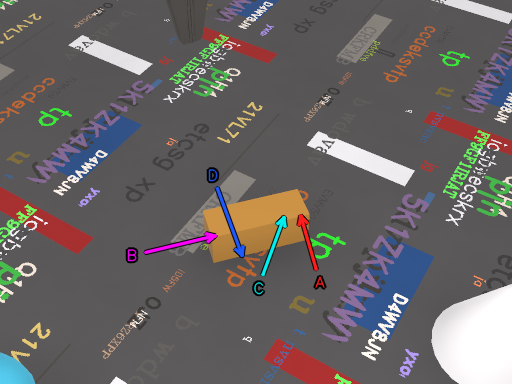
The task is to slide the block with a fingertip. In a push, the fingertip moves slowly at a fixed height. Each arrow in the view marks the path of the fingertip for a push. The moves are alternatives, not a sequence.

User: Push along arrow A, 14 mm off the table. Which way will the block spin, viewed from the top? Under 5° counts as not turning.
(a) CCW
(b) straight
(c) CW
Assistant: a

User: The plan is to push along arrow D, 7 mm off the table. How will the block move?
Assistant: It slides, and turns counterclockwise by about 50° (seen from above).

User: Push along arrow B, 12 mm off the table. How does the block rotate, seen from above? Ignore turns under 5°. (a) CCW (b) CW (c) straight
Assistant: c
